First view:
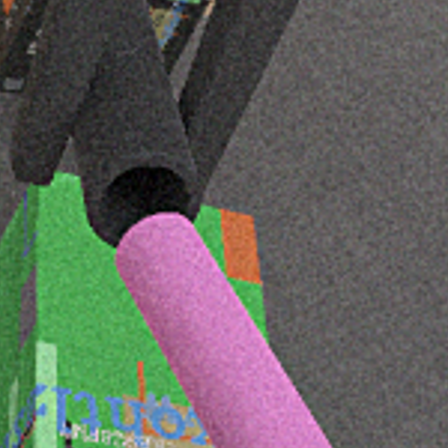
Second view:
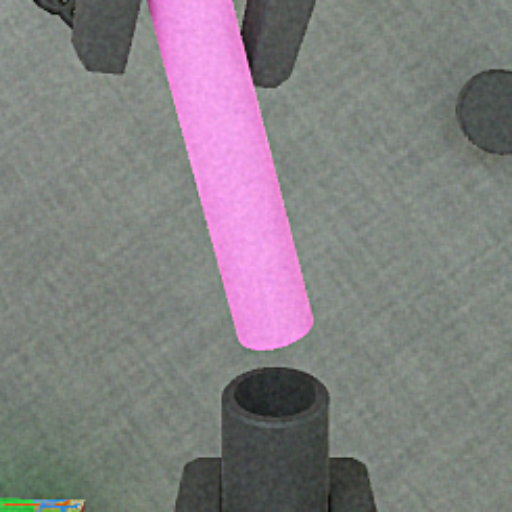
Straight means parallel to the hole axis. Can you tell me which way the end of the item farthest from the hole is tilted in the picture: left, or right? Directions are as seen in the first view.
Right

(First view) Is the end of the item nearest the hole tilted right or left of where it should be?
left

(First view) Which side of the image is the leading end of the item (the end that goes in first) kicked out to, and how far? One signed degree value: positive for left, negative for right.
12°

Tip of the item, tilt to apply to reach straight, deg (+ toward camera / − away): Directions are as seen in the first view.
-7°

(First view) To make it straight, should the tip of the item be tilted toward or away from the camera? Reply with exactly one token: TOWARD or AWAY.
AWAY

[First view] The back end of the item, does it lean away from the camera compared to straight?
Yes
